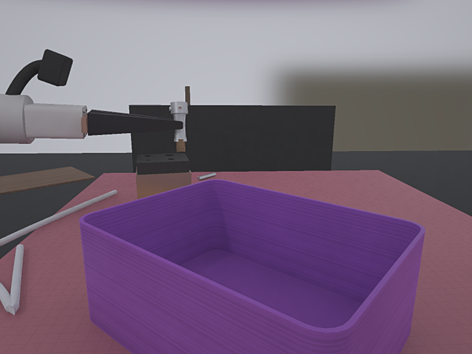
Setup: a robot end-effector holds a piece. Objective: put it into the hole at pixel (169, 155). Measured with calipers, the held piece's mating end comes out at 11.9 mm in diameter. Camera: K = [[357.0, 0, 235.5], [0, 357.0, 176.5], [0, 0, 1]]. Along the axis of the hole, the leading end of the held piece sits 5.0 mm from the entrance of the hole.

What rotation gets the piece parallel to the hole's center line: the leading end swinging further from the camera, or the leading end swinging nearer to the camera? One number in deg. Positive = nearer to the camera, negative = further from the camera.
-11

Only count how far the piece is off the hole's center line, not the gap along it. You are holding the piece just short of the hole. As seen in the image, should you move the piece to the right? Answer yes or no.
No

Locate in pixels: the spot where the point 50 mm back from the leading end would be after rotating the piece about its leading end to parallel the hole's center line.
[179, 115]

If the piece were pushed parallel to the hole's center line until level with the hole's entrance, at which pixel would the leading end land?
[181, 155]

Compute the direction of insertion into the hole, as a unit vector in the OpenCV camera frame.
[-0.01, 0.97, 0.25]

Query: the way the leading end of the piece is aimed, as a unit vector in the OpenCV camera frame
[0.03, 1.00, 0.06]

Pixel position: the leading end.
[181, 151]
